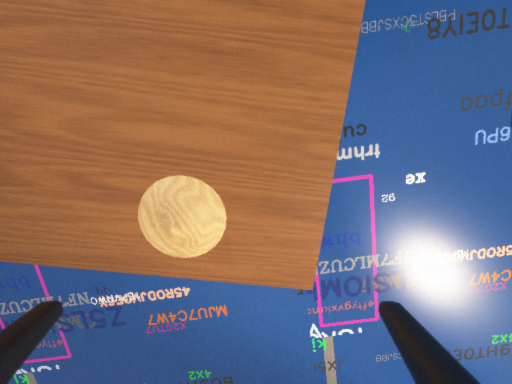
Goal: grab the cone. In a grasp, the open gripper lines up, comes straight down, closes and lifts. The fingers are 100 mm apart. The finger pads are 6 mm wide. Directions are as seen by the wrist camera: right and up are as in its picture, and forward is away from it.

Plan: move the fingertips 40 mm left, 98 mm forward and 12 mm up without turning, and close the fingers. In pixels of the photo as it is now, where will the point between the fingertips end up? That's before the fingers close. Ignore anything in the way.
[173, 232]

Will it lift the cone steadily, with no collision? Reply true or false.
false

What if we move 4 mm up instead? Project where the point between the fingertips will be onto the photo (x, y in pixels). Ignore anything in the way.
[221, 293]

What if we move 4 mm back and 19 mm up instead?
[219, 250]

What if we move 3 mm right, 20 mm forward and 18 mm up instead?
[234, 242]

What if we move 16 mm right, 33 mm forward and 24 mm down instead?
[267, 338]
